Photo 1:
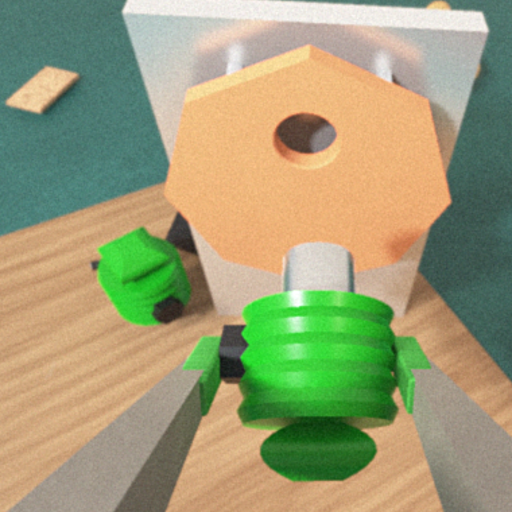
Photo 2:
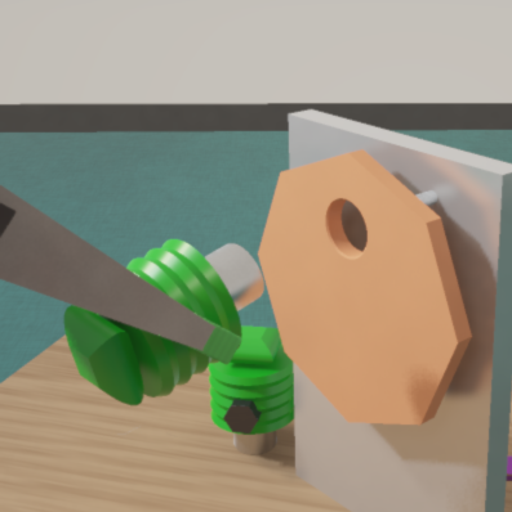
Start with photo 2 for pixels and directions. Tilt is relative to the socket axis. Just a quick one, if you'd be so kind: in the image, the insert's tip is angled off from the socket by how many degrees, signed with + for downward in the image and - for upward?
-12°

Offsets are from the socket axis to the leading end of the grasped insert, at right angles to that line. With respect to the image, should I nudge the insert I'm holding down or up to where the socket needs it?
up

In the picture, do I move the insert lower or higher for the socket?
Move it higher in the picture.

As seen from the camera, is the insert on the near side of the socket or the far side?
near

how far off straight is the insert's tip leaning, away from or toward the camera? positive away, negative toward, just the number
-6°

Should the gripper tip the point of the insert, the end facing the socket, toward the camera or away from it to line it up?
Away from it
